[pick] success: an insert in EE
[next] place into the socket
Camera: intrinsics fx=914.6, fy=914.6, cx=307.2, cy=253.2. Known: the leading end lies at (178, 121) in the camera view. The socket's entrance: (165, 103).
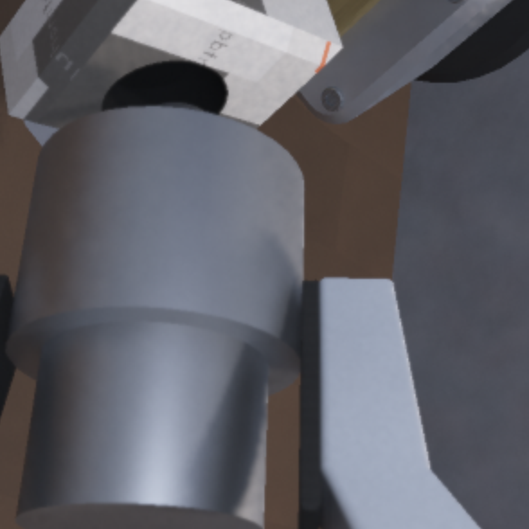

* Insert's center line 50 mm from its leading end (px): (143, 502)
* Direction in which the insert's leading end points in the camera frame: [0.01, -0.89, 0.45]
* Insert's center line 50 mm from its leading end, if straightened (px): (265, 487)
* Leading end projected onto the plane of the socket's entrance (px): (171, 91)

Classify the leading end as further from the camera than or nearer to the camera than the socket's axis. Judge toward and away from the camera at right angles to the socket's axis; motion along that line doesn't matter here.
Nearer

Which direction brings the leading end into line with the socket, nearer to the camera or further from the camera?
Further

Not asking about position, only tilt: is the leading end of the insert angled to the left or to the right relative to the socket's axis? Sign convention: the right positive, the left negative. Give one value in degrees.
+15

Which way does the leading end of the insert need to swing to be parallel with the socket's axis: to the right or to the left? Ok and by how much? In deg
Left, 15°

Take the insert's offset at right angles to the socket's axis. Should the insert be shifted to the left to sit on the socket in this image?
Yes

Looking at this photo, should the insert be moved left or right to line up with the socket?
It should be moved left.

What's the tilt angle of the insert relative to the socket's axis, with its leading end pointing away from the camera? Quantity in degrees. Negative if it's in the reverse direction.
0
